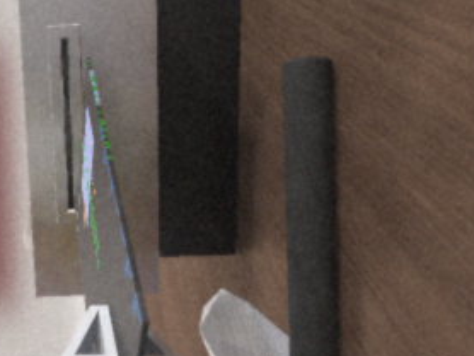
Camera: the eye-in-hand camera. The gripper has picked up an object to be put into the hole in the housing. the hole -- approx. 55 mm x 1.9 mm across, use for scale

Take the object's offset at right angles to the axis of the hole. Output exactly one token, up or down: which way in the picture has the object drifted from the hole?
down

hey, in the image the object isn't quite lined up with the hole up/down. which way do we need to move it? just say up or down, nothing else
up

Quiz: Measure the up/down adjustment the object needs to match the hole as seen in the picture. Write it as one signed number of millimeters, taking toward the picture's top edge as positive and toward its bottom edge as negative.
+2.7 mm

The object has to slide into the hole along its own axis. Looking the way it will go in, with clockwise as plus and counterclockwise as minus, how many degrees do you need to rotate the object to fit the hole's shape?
-4°

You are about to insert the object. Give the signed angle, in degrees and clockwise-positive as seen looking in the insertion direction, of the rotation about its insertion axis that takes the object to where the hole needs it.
-4°

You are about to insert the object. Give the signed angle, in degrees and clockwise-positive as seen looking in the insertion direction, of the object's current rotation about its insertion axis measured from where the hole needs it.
+4°

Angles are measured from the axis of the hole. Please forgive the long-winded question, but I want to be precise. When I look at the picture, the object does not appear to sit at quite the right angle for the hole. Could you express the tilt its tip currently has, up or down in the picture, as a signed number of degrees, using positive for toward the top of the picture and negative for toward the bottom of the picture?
+22°

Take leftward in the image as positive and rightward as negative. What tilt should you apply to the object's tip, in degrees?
-3°

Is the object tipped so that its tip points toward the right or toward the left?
Its tip points toward the left.

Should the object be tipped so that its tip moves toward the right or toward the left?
Its tip should move toward the right.

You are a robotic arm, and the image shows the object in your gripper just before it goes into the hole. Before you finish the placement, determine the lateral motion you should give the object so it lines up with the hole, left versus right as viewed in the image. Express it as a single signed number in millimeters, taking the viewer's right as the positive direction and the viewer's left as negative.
-3.9 mm
